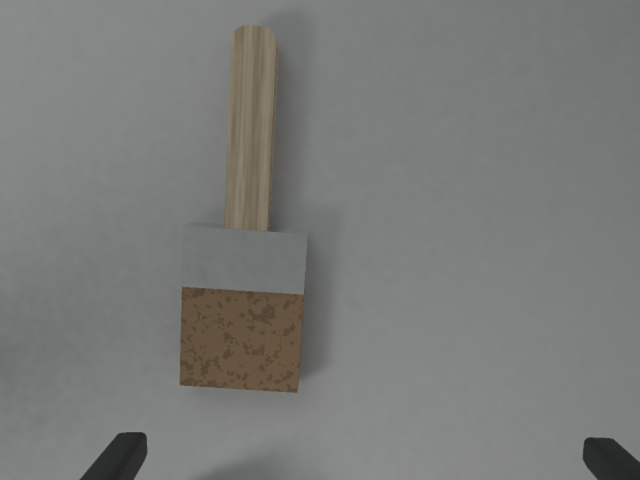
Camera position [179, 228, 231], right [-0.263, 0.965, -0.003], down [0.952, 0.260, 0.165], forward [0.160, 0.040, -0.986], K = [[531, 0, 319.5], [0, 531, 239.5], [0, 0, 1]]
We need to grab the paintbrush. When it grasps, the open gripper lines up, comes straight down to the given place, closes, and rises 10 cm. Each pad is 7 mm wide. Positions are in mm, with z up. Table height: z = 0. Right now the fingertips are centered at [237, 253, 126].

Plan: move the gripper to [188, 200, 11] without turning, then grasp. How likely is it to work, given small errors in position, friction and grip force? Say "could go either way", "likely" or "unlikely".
could go either way
